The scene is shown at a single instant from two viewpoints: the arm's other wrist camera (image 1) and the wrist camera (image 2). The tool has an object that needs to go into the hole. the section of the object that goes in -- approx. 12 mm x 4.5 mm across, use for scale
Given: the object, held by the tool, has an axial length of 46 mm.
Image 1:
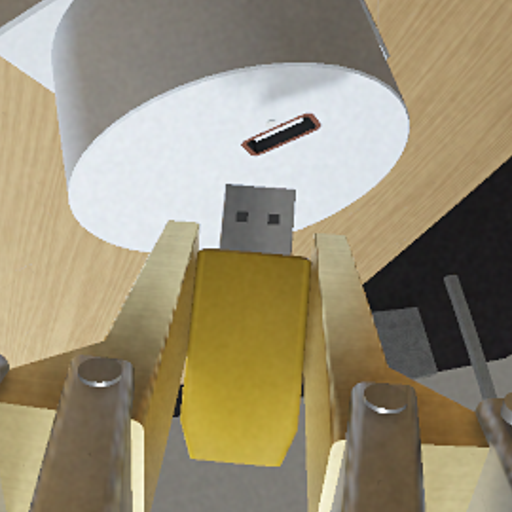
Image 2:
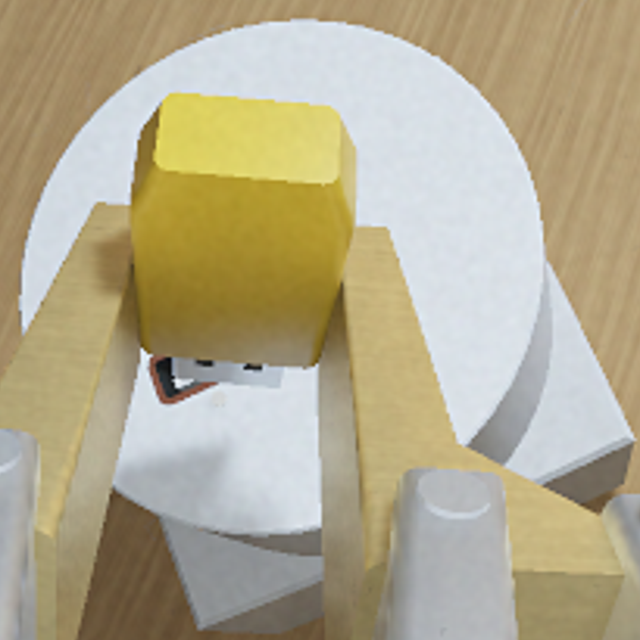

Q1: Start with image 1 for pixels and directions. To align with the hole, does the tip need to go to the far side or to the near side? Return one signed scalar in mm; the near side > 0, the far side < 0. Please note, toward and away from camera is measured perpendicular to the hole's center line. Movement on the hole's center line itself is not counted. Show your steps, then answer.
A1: Image 1: tip at (260, 189), hole at (281, 134)
Image 2: tip at (228, 366), hole at (204, 360)
Let g be the gap along the axis, d the offset away from image 1's camera, and s the offset to the right in image 1
s ≈ -6.3 mm
In image 1 it looks 7.8 mm out along the axis: 0.86 g + 0.51 d + 0.01 s = 7.8
In image 2 it looks -1.1 mm across the axis (down is positive): -0.71 d + 0.71 s = -1.1
Solving: g = 12.0 mm, d = -4.8 mm
=> -4.8
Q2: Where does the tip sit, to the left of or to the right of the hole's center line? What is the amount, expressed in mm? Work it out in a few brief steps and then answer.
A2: Tip at (260, 189), hole at (281, 134)
Gap along the axis ≈ 12.0 mm
Pushed straight in, it lands at (243, 131)
Its miss has a component of 35.0 px left
Scale that way ≈ 5.51 px/mm
Offset = 35.0 / 5.51 = 6.4 mm
=> 6.4 mm left
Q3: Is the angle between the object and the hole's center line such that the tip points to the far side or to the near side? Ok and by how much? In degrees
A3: 8° to the near side
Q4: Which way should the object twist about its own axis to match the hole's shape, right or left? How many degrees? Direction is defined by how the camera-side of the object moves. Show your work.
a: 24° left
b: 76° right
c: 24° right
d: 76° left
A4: Across its tip, its midline runs from (225, 186) to (295, 192)
Matched to the hole, that would run from (228, 191) to (293, 187)
So it's rolled about 24° right
=> a
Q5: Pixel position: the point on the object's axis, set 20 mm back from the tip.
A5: (250, 305)
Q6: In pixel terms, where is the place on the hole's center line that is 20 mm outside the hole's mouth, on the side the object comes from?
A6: (311, 230)
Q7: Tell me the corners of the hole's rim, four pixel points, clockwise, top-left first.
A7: (245, 143), (307, 115), (317, 127), (256, 153)
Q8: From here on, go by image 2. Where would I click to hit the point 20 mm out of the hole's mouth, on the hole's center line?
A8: (147, 317)
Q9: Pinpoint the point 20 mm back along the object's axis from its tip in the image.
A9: (235, 286)
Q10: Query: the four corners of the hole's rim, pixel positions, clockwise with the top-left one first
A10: (153, 363), (243, 321), (257, 358), (166, 399)
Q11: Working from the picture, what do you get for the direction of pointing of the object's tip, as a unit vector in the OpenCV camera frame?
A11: [0.01, 0.46, 0.89]
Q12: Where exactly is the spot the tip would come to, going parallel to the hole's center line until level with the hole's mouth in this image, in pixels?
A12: (257, 389)
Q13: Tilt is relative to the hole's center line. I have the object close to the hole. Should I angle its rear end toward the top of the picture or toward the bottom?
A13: Bottom
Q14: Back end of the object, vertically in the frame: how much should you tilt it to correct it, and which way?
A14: 9°, down
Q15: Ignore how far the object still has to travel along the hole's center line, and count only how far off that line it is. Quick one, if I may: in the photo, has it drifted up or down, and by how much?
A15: Down, 4.2 mm
